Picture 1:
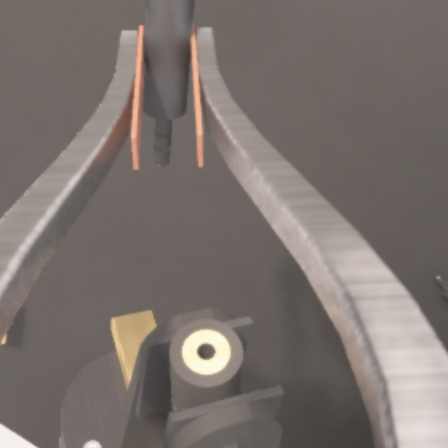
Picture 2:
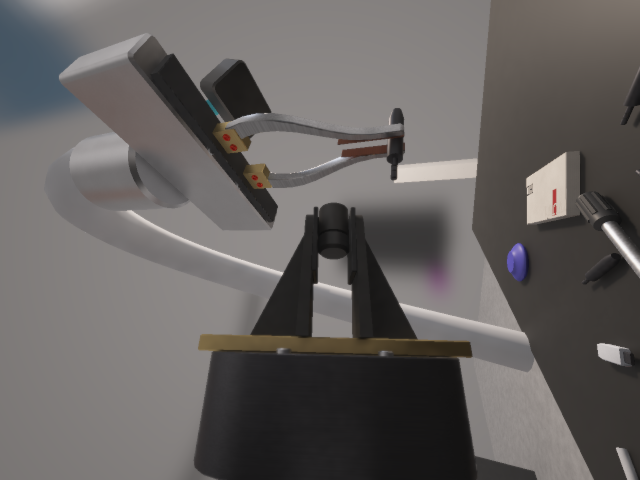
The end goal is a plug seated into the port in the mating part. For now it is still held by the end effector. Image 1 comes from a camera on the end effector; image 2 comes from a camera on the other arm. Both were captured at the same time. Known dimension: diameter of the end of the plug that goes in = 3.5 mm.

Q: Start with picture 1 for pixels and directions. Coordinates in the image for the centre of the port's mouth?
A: x=206, y=351

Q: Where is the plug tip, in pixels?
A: x=161, y=163

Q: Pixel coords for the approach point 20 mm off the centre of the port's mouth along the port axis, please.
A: x=207, y=292

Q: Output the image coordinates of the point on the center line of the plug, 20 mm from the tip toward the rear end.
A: x=165, y=82

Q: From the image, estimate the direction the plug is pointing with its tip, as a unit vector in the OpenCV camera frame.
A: [-0.07, 0.86, 0.50]

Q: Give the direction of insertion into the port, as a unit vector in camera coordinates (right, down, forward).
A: [0.00, 0.78, 0.63]

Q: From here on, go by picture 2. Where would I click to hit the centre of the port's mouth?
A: x=333, y=211

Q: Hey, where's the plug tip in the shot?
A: x=393, y=179

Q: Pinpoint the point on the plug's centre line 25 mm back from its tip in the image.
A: x=395, y=143

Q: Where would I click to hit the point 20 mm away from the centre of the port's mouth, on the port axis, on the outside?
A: x=333, y=181

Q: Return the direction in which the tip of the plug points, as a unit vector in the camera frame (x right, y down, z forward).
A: [-0.15, 0.91, -0.39]

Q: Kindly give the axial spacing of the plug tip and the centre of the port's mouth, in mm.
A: 21.5

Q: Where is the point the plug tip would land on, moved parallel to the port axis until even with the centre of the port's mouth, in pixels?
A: x=398, y=211

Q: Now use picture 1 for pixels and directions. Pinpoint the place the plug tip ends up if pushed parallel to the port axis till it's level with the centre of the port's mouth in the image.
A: x=164, y=228

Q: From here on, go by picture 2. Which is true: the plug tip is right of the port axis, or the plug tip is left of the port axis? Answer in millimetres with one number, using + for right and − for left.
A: 32.1

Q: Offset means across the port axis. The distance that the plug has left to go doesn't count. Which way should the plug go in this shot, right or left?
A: It should go left.

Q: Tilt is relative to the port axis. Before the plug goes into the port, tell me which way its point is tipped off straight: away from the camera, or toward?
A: Away

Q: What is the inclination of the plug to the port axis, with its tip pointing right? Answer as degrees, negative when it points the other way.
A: -8

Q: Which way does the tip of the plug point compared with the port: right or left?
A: Left
